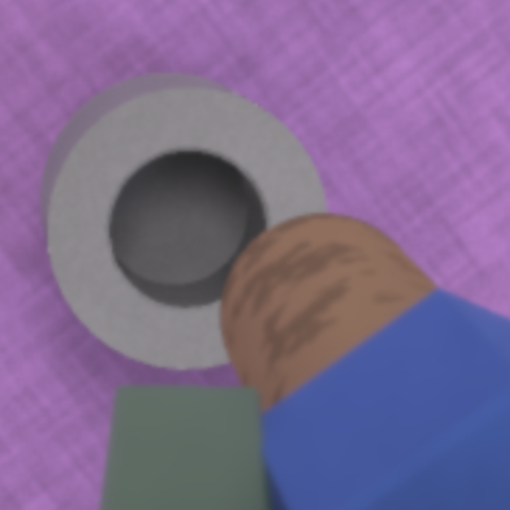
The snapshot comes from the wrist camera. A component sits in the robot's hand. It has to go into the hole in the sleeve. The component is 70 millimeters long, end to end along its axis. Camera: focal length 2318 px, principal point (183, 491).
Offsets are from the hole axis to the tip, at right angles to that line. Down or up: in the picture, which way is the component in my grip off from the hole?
up
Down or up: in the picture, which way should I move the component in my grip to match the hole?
down
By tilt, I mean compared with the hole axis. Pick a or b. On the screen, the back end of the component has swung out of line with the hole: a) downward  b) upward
a
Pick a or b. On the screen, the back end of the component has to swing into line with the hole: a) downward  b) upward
b
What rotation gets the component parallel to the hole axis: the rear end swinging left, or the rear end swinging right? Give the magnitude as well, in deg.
0 deg
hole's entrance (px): (188, 230)
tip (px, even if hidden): (317, 308)
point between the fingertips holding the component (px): (458, 494)
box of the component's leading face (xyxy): [245, 236, 389, 379]
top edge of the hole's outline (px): (188, 151)
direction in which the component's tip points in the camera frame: [-0.08, -0.28, 0.96]
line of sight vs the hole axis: 9 deg
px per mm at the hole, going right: 9.4
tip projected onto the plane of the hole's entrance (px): (205, 187)
